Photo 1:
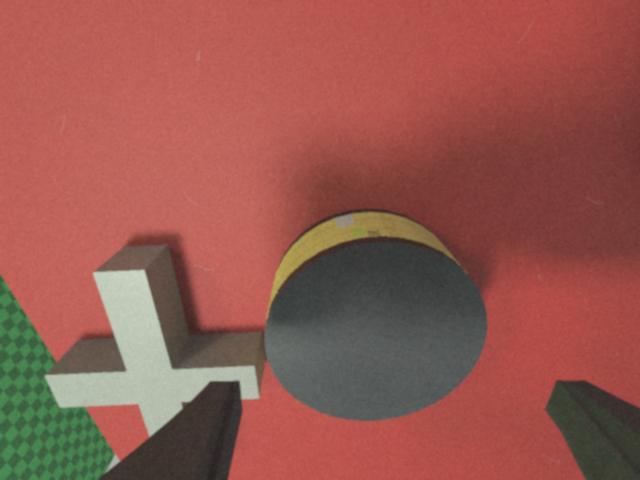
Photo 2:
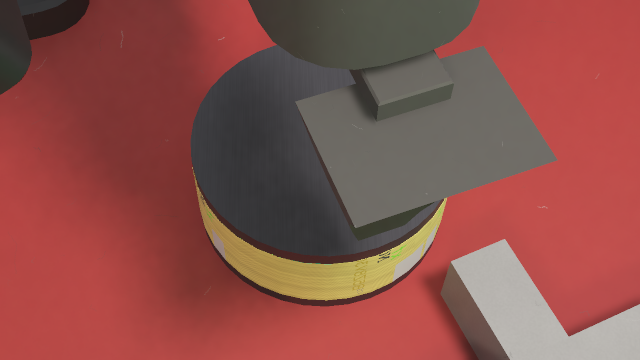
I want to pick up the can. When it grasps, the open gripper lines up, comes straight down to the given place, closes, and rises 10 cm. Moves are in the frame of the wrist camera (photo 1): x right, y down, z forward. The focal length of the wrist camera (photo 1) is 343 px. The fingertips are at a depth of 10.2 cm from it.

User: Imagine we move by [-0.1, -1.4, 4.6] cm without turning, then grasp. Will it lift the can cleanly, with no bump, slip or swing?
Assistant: Yes

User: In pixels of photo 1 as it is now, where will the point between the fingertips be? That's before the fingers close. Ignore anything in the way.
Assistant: [370, 314]

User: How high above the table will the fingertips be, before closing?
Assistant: 1.7 cm

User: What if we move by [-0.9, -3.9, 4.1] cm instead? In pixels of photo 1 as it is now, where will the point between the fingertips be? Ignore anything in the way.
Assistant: [353, 257]

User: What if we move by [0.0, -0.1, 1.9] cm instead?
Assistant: [385, 367]

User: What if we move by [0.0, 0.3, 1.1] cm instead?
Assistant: [389, 389]

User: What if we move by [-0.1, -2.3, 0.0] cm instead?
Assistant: [394, 318]

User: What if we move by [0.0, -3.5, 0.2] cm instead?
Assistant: [395, 274]

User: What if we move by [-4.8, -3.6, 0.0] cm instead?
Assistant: [234, 273]

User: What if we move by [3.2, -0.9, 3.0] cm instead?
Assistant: [462, 337]
